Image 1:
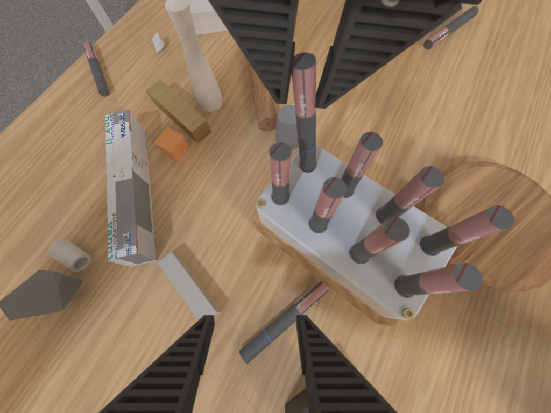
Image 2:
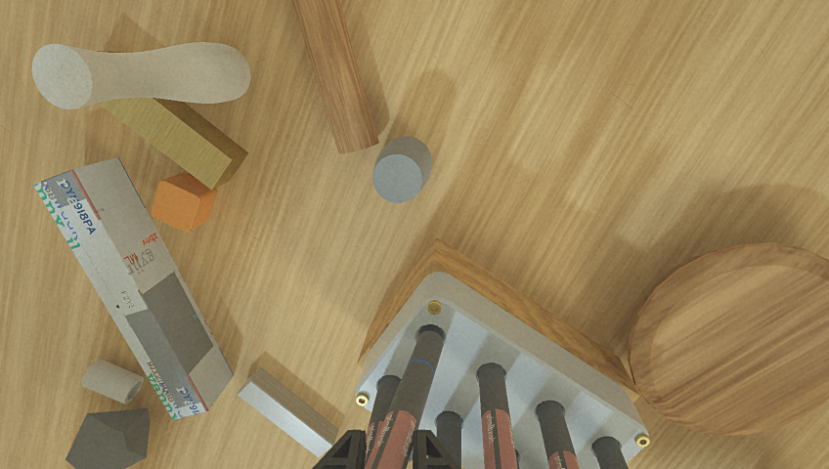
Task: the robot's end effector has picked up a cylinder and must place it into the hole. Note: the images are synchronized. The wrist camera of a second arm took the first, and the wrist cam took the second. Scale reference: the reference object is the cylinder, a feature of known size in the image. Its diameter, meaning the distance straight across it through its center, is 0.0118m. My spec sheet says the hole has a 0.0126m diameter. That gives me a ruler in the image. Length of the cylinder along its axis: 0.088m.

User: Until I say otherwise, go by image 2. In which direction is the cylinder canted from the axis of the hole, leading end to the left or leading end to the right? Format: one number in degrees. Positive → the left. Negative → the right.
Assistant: -7
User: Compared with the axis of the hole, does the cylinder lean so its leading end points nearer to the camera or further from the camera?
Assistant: further
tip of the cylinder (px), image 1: (308, 164)
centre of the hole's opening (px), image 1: (307, 164)
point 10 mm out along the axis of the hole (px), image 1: (309, 157)
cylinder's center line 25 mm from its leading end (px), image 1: (307, 144)
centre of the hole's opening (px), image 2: (430, 337)
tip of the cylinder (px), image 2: (430, 342)
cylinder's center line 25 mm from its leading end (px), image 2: (419, 372)
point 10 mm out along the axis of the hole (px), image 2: (429, 349)
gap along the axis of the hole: 0.2 cm
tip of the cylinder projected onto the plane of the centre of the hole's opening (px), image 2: (430, 340)
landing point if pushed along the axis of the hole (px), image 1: (307, 166)
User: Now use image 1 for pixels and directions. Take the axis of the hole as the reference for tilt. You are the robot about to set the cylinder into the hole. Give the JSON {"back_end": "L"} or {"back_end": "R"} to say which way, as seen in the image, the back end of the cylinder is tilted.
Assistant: {"back_end": "L"}
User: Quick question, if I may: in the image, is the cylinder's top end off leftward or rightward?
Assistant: It is off 7° leftward.
